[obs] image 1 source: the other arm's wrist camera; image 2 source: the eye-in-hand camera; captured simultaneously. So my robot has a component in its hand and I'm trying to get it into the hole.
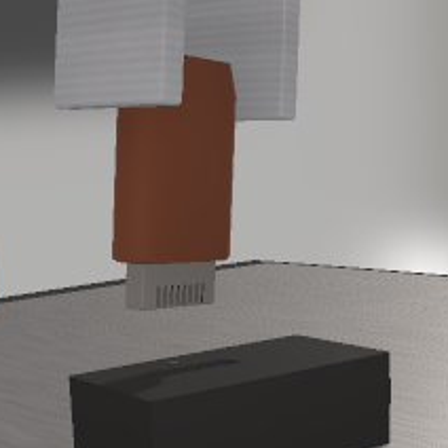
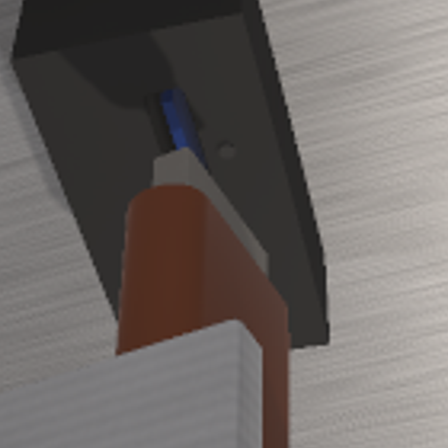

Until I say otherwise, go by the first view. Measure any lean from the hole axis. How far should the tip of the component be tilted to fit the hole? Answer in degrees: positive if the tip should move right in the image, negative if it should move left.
+5°
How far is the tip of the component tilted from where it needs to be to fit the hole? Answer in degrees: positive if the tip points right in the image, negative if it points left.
-5°
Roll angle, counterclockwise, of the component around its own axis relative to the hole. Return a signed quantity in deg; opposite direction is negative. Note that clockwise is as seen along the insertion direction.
14
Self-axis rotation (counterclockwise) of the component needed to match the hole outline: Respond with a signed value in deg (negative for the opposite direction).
-14
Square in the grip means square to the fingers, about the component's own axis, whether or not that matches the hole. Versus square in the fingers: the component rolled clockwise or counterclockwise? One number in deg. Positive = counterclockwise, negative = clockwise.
0
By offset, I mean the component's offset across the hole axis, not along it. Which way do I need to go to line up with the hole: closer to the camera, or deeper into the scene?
Closer to the camera.
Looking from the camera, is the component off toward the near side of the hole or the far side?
Far side
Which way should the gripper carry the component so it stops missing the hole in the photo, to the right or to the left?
It should carry it to the right.
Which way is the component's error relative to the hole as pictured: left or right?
Left
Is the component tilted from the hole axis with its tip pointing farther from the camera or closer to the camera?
closer
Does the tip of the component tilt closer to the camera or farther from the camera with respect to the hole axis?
closer
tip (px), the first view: x=171, y=305
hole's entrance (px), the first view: x=189, y=368
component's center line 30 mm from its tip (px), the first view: x=177, y=139
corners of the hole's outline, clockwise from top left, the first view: x=134, y=375, x=226, y=358, x=242, y=362, x=149, y=380
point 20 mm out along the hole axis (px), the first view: x=184, y=258
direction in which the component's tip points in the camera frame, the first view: [-0.04, 0.98, 0.20]
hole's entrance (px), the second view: x=184, y=157
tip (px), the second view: x=212, y=208
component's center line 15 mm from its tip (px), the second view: x=209, y=308
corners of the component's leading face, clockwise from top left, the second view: x=152, y=158, x=188, y=144, x=268, y=255, x=234, y=266
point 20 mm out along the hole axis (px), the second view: x=178, y=270
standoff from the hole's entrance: 11.3 mm
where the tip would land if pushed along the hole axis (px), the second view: x=213, y=147
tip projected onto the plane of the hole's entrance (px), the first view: x=174, y=366
